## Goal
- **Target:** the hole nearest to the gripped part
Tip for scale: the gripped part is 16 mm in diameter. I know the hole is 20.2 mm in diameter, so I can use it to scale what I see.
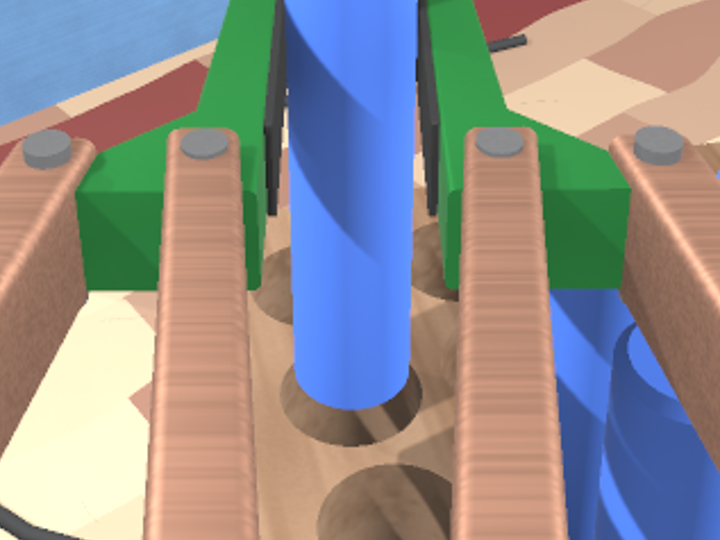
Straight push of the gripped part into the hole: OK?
Yes. It's lined up and straight, so guide it straight in.
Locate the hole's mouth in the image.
x=351, y=391
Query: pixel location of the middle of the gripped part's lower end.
x=351, y=373
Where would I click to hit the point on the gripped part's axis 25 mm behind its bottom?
x=351, y=230
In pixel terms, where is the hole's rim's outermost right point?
x=422, y=391
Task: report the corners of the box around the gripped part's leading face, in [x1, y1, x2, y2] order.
[304, 340, 399, 409]
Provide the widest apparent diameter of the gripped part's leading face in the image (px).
95 px
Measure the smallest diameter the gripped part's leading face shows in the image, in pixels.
69 px
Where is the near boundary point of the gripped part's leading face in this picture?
x=352, y=409
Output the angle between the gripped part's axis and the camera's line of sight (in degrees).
46°
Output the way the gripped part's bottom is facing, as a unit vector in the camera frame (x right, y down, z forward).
[0.01, 0.90, 0.44]
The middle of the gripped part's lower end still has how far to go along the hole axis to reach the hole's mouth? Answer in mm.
3.6 mm
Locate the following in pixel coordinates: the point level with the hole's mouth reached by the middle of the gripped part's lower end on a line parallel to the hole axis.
x=352, y=393
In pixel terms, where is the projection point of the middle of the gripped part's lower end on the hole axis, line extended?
x=350, y=372
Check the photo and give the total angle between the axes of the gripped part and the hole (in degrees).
0°
